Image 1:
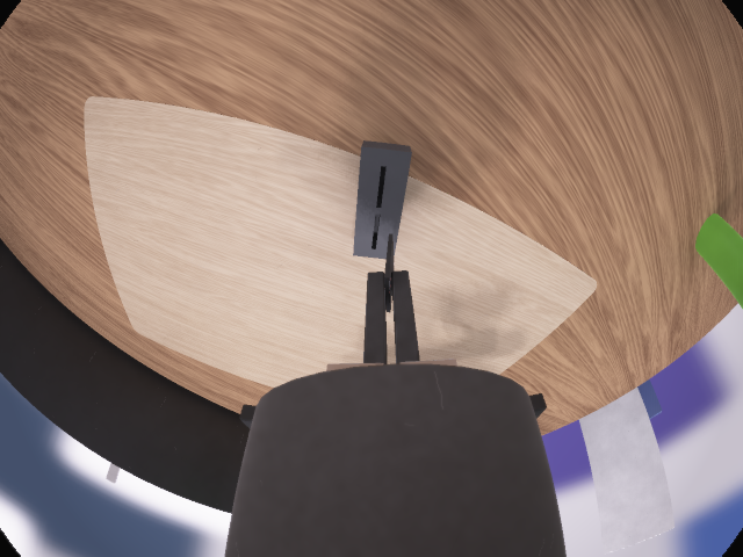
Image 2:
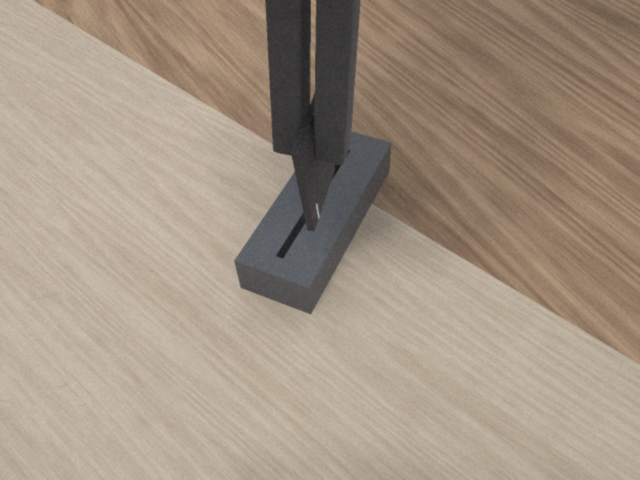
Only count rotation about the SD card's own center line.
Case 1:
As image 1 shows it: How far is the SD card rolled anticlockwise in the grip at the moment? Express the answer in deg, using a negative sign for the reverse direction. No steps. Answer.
0
